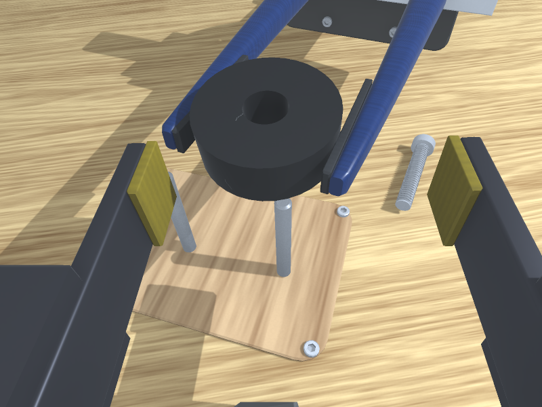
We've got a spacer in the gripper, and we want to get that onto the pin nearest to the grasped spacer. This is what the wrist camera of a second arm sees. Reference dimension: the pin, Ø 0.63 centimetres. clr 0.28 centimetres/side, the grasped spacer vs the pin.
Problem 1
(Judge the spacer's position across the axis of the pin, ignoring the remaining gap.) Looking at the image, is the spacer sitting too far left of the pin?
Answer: Yes
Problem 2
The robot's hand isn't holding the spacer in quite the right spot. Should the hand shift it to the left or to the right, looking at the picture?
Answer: It should shift it to the right.
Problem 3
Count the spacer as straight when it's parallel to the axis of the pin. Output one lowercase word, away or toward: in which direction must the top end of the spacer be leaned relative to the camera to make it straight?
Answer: away
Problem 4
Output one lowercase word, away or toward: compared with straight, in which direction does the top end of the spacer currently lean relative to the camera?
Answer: toward
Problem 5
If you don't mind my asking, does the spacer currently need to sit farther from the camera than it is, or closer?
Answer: farther
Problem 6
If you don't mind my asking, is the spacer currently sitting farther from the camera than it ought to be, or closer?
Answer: closer
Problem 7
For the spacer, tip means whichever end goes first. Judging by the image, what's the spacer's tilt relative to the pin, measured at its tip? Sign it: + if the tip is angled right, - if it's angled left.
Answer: 2°
